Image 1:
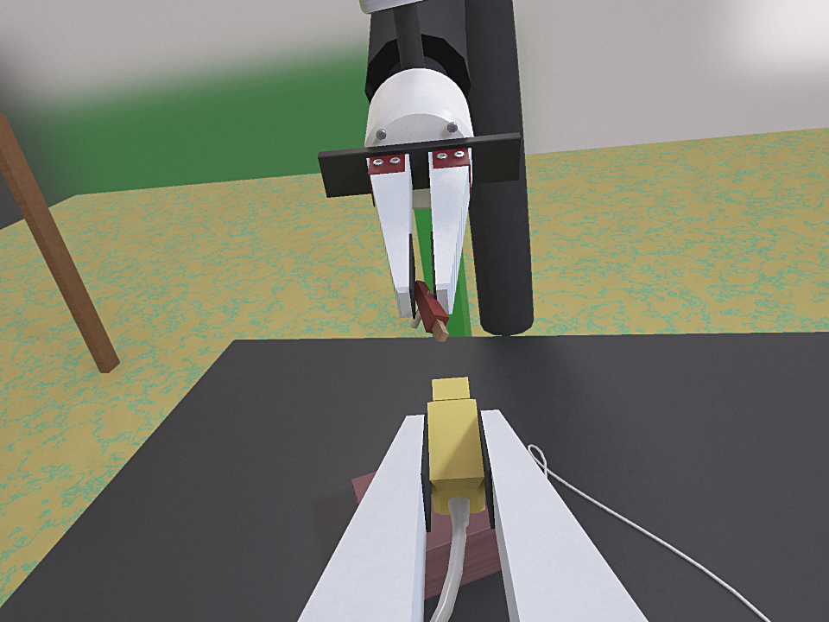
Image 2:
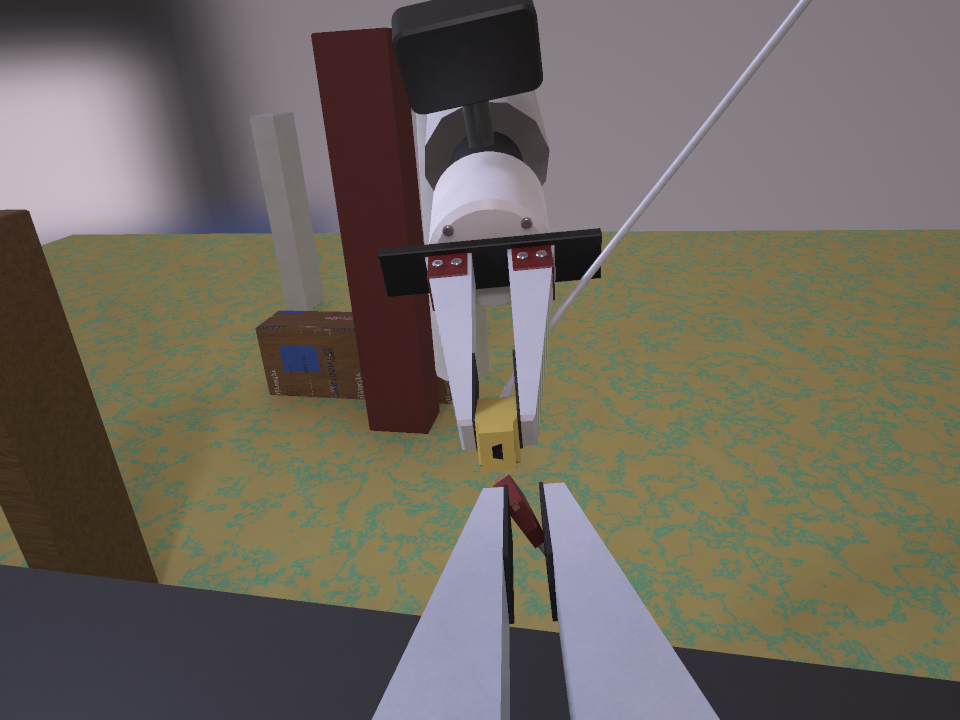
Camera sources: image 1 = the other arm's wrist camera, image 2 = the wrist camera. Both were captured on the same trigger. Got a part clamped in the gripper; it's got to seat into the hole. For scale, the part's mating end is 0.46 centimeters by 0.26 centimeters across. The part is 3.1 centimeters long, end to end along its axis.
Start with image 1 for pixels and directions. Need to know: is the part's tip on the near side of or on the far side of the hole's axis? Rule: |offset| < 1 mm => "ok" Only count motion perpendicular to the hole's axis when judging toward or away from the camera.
ok
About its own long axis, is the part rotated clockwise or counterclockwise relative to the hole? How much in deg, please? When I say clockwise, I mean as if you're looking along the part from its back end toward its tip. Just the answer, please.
counterclockwise, 29 degrees
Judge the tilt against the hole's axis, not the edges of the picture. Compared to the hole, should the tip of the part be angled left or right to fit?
Left.
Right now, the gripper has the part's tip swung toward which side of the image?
Right
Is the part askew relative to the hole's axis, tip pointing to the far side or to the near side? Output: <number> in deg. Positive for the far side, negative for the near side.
-3
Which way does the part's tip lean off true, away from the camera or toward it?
Toward
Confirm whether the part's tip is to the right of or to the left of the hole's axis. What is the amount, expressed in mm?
left, 1.2 mm
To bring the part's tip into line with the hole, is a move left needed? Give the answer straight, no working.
no
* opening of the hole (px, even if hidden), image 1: (451, 392)
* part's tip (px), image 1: (443, 337)
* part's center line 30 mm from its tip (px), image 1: (419, 287)
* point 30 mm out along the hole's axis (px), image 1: (446, 324)
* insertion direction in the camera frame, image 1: [0.00, 0.67, -0.74]
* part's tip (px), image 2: (500, 481)
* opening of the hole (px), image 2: (497, 452)
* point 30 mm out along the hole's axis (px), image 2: (496, 491)
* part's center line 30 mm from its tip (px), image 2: (534, 534)
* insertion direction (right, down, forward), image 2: [0.04, -0.22, 0.97]
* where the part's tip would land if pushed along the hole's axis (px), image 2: (501, 451)
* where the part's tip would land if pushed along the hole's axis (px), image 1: (447, 392)
